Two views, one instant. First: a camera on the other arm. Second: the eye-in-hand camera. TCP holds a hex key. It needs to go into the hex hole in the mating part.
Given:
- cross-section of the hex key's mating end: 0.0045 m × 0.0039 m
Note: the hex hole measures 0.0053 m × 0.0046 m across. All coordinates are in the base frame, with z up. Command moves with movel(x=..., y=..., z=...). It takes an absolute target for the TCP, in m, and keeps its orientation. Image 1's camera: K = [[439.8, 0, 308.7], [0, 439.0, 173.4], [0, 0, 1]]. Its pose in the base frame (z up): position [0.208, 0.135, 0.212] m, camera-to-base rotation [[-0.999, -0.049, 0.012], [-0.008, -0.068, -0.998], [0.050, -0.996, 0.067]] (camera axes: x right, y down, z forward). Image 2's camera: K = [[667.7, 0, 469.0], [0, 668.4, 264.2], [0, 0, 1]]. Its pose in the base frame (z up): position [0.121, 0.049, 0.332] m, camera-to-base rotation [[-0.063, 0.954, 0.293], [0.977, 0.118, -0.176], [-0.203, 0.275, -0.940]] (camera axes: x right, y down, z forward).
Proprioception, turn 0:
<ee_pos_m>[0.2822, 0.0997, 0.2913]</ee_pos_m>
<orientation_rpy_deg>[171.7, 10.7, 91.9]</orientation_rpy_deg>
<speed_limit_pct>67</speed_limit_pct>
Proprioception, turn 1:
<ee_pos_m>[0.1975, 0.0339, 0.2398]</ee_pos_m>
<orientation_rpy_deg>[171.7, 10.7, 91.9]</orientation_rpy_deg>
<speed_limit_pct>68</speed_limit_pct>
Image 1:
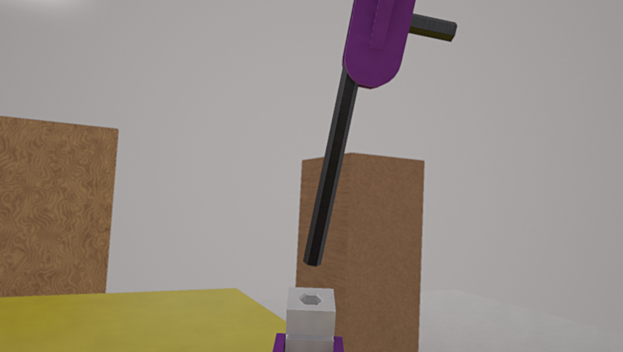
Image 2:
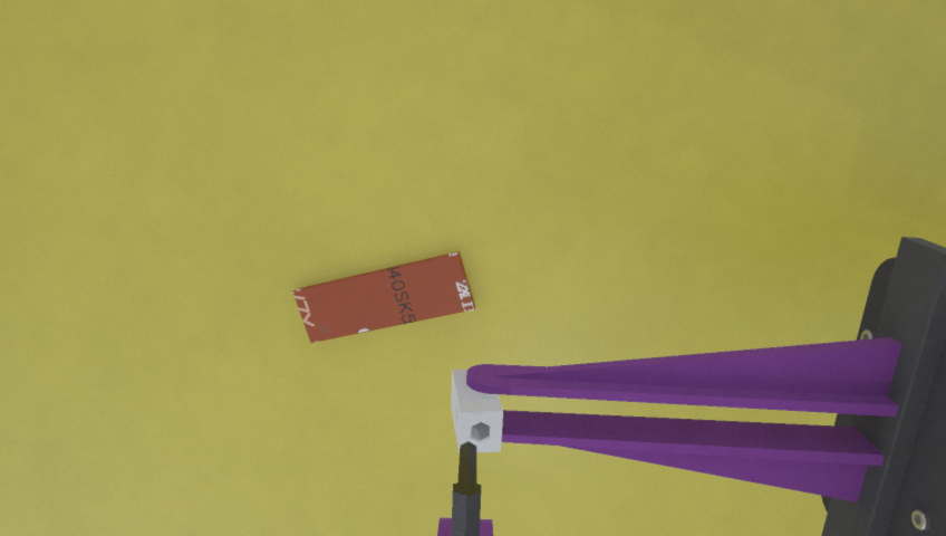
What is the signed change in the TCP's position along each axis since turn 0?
[-0.0847, -0.0658, -0.0515]
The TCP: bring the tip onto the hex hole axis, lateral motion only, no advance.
movel(x=0.1972, y=0.0376, z=0.2386)
